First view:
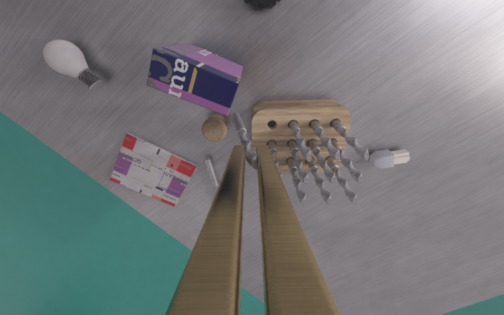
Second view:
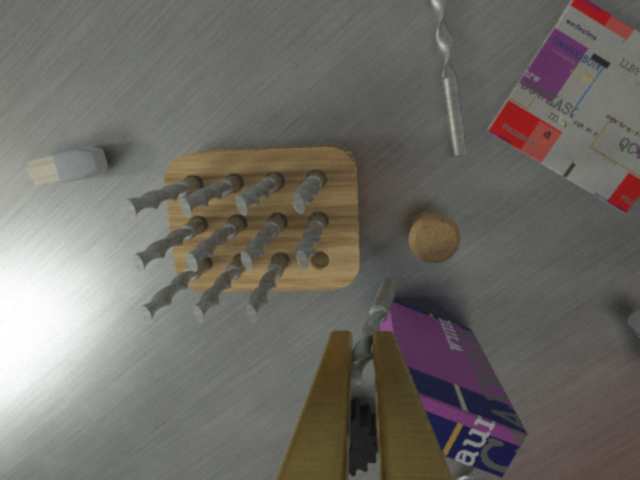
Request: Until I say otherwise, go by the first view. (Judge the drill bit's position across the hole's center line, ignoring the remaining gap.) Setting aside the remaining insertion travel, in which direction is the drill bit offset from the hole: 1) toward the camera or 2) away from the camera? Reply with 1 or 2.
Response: 1

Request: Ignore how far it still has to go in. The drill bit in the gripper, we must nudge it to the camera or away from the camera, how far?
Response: Away from the camera, 10.8 mm.

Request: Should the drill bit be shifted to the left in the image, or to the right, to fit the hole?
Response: It should be shifted to the right.

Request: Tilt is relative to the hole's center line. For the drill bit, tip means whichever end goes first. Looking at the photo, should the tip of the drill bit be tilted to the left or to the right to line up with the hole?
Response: To the right.
